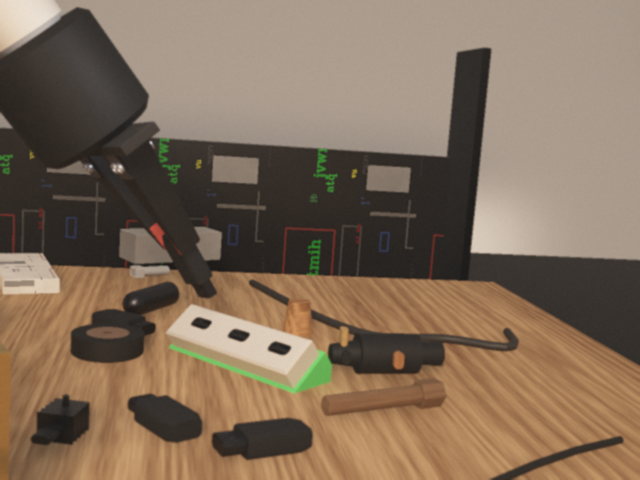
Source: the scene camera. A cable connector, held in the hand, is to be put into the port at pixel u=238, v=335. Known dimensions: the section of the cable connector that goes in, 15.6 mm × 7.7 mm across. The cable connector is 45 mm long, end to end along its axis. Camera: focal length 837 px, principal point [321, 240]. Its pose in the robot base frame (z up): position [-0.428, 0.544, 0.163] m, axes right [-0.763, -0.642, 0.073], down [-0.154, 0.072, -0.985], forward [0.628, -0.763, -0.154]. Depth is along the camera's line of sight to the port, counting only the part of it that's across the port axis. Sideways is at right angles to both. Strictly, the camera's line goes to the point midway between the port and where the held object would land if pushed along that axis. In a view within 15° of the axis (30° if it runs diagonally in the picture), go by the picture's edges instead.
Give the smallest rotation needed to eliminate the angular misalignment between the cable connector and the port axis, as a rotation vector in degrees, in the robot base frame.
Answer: [-9, -11, 8]

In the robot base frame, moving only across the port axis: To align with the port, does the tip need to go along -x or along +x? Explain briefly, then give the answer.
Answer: Move right ≈ 3.6 mm, along [-0.48, -0.69, 0.54]
Move to the far side ≈ -18.0 mm, along [0.88, -0.38, 0.29]
x: 3.6 × -0.48 + -18.0 × 0.88 = -17.6 mm
=> -x

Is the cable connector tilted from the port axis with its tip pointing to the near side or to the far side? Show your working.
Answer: Tip at [207, 294]
20 mm back along its center line: [192, 267]
If it were straight, that would be at [194, 271]
The difference has a component of 5.1 px to the far side
At about 0.92 px/mm, that's 5.1 / 0.92 = 5.5 mm
Its back end leans asin(5.5 / 20) = 16° that way, so its tip points to the near side
=> near side

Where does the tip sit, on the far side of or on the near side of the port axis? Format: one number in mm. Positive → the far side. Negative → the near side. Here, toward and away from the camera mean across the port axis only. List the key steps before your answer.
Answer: Tip at [207, 294], port at [238, 335]
Gap along the axis ≈ 25.7 mm
Pushed straight in, it lands at [224, 322]
Its miss has a component of 17.9 px to the far side
Scale that way ≈ 0.99 px/mm
Offset = 17.9 / 0.99 = 18.1 mm
=> 18.1

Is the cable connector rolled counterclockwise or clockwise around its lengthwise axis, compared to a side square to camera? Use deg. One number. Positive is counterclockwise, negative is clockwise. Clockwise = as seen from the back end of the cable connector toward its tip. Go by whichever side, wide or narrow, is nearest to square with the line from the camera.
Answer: 23

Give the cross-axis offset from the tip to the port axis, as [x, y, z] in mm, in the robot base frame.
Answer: [-17.5, 4.4, -3.4]

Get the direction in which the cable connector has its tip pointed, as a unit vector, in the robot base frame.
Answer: [-0.23, -0.47, -0.85]

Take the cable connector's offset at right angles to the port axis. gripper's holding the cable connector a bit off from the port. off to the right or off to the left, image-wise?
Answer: to the left
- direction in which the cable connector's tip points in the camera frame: [0.42, 0.84, 0.34]
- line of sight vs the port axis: 51 degrees
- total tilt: 16 degrees
